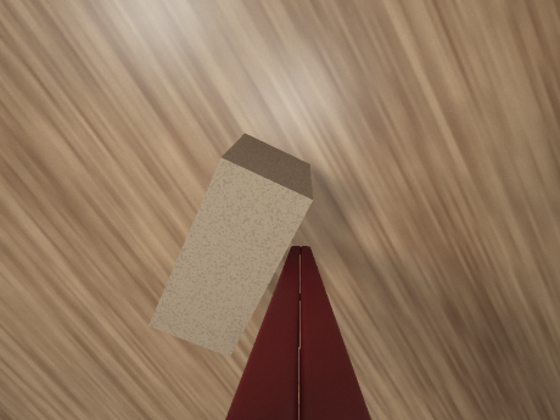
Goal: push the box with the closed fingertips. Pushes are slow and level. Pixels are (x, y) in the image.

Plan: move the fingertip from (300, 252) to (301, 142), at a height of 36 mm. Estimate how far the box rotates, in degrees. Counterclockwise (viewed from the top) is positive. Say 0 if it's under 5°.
13
